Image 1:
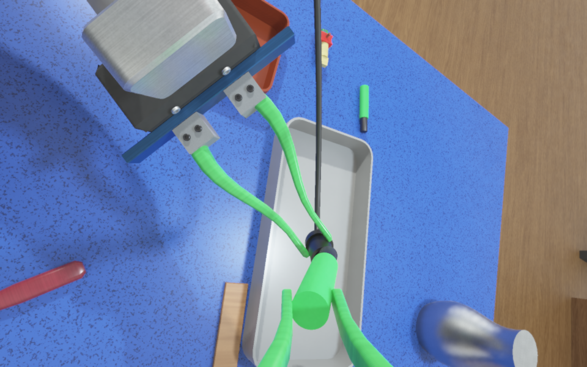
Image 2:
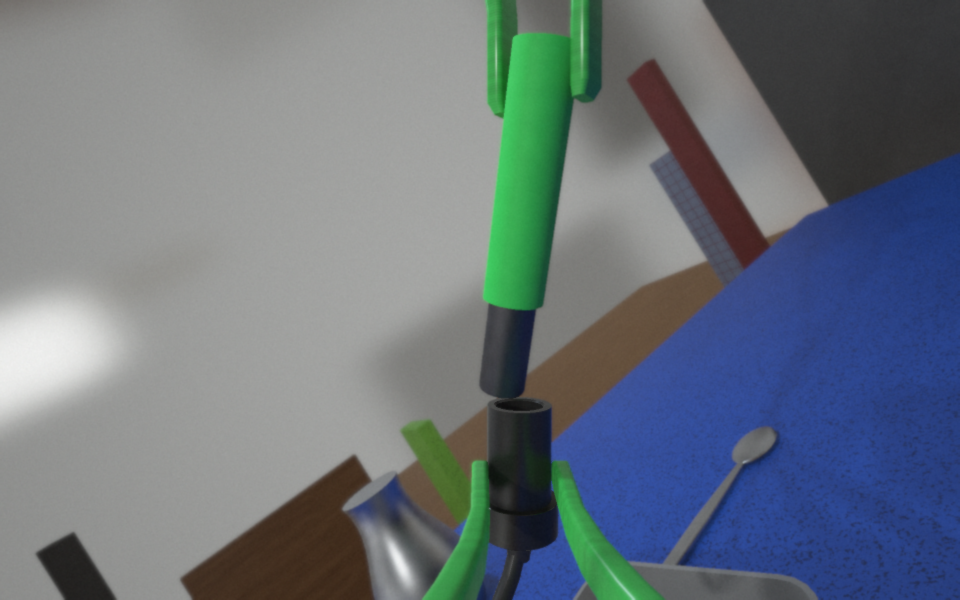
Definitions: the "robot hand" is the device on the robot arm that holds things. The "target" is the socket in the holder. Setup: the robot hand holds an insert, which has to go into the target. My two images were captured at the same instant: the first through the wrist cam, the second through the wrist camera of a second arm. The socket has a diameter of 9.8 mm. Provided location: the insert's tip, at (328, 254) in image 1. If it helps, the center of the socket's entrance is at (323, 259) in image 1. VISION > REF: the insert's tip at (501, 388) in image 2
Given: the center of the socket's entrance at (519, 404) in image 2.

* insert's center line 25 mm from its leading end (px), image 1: (323, 270)
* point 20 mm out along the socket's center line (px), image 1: (328, 276)
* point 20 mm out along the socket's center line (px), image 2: (519, 308)
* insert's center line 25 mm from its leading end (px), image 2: (517, 269)
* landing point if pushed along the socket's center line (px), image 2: (501, 407)
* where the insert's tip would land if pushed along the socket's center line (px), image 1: (327, 252)

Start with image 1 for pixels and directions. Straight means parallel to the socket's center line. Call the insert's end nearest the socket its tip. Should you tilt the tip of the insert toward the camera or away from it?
toward

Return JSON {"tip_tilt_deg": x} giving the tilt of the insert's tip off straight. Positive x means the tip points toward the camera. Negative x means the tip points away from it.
{"tip_tilt_deg": -10}

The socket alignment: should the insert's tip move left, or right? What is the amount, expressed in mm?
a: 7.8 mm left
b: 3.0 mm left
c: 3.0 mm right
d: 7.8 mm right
b

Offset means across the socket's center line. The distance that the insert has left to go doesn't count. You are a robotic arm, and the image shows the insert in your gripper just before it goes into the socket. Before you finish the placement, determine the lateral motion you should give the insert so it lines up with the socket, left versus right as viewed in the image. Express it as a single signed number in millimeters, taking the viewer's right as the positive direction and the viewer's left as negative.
-3.0 mm

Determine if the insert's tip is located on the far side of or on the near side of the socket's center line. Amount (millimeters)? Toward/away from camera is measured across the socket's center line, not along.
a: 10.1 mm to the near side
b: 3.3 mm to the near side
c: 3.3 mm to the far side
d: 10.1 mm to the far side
b

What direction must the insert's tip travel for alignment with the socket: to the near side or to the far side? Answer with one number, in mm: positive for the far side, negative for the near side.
3.3
